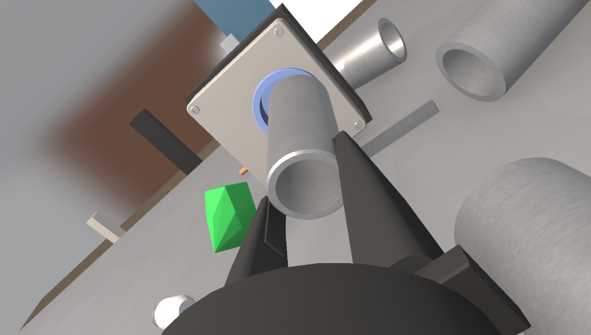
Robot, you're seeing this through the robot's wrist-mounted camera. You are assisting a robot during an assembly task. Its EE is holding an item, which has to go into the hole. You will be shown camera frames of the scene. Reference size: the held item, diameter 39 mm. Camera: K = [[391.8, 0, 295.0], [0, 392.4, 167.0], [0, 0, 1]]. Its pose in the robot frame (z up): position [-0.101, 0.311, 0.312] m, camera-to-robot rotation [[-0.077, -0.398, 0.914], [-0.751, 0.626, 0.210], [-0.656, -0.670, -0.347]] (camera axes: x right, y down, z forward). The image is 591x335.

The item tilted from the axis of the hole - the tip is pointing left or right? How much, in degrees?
1.7° left
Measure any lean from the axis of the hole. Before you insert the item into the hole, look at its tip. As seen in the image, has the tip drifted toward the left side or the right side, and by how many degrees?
The left side, 1.7 degrees
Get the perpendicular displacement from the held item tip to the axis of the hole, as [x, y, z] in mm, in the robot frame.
[0.6, 6.4, 1.5]
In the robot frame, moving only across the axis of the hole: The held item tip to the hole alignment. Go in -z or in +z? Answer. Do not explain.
+z
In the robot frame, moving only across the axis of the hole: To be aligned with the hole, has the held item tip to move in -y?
no
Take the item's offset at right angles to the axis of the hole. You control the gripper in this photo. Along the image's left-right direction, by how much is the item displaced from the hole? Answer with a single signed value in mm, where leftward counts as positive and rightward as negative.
-5.9 mm
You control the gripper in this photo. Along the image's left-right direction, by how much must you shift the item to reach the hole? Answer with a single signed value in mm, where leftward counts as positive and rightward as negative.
+5.9 mm
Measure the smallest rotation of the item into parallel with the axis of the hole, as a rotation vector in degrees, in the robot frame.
[1, 6, 3]
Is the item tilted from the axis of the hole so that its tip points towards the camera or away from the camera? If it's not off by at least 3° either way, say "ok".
towards
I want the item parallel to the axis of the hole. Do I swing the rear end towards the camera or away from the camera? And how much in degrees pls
6.6° towards
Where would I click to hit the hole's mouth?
[290, 107]
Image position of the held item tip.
[299, 103]
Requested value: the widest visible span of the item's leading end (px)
61
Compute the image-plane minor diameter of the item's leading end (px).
56
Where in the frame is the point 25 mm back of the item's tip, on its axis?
[301, 121]
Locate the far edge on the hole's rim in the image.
[291, 135]
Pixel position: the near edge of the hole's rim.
[289, 76]
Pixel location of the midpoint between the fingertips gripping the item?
[307, 173]
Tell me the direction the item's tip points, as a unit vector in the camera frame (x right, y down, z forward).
[-0.04, -0.55, 0.83]
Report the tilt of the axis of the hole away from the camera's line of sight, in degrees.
18.2
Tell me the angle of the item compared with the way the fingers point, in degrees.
6.8
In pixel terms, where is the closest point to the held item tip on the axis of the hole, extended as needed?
[290, 108]
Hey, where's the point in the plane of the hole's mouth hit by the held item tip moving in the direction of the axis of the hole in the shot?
[299, 102]
